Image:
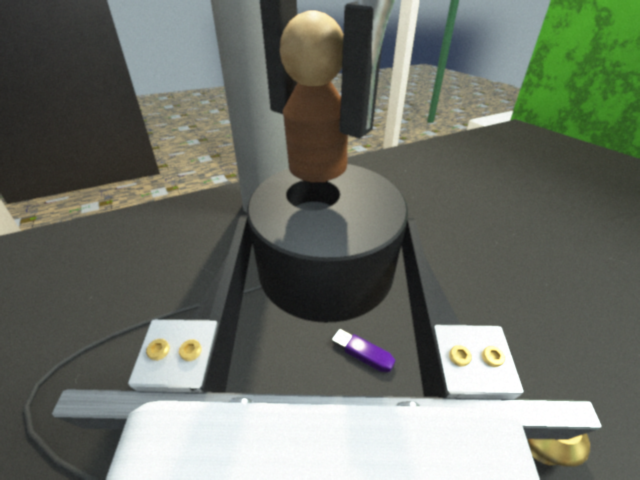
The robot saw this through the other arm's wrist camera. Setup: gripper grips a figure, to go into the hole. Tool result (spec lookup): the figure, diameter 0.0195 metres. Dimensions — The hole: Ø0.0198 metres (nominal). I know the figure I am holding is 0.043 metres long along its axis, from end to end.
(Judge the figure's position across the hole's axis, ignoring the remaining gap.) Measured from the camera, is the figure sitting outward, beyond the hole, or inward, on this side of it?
Inward
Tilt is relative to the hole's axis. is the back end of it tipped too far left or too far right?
left
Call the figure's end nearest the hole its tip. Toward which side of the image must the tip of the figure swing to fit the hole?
Left
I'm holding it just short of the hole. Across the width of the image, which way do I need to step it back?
To the left.
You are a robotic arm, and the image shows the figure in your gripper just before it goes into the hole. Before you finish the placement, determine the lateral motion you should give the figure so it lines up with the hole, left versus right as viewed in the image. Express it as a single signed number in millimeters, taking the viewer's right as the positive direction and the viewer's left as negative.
-2 mm
